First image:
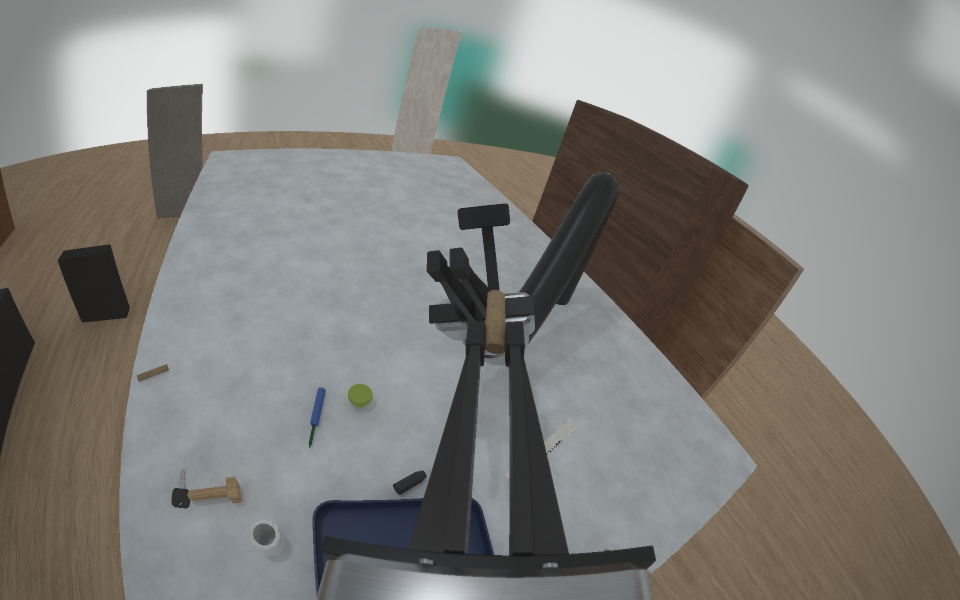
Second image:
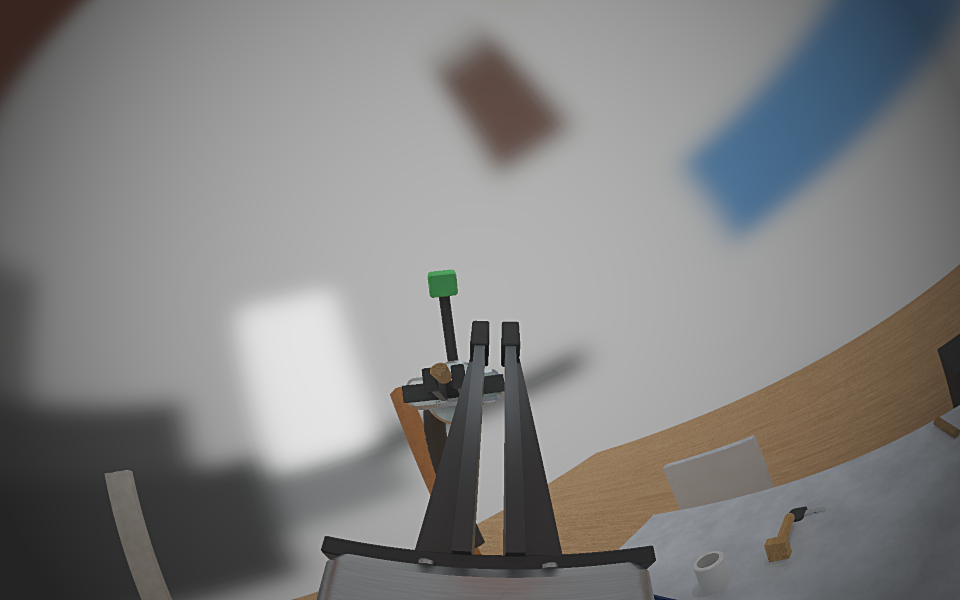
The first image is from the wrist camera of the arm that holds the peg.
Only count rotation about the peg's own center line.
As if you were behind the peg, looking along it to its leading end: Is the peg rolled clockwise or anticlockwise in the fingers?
Clockwise
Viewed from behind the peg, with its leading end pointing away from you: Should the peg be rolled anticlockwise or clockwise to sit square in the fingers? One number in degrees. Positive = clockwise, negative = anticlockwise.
-16
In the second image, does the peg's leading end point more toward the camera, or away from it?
Toward
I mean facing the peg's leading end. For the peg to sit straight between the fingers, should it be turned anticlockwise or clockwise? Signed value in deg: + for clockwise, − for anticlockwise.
16
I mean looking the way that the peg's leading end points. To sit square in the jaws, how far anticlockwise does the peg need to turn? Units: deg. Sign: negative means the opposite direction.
16
